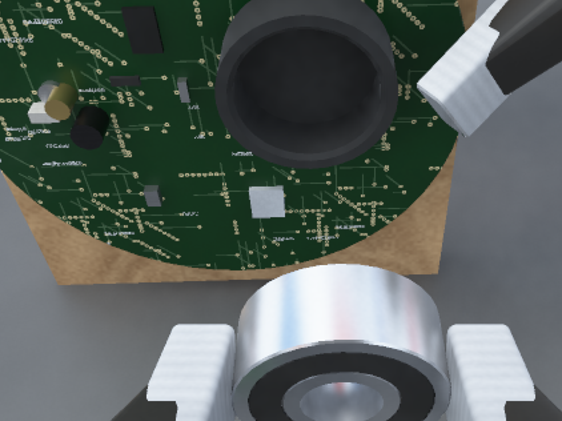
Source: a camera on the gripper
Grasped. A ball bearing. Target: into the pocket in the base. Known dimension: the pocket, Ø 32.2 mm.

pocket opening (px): (307, 99)
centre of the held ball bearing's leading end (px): (339, 329)
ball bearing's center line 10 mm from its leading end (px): (341, 386)
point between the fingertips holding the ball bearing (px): (340, 364)
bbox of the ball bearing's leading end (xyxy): [238, 264, 439, 382]
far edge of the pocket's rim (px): (308, 156)
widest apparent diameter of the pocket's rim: 149 px
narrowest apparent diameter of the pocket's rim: 124 px
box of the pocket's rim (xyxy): [232, 32, 381, 156]
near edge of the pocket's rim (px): (305, 32)
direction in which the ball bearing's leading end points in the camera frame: [-0.03, -0.70, 0.71]
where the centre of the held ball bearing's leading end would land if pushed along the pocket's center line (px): (332, 113)
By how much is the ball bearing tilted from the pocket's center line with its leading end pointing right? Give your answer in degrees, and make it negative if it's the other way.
0.0
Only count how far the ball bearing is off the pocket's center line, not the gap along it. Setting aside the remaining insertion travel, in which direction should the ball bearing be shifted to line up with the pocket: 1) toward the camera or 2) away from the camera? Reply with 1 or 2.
1
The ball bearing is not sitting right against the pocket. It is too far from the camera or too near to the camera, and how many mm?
Too far from the camera, by 3.7 mm.
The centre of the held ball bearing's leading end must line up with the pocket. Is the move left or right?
left
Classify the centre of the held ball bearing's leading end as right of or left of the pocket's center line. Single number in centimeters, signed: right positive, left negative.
0.54
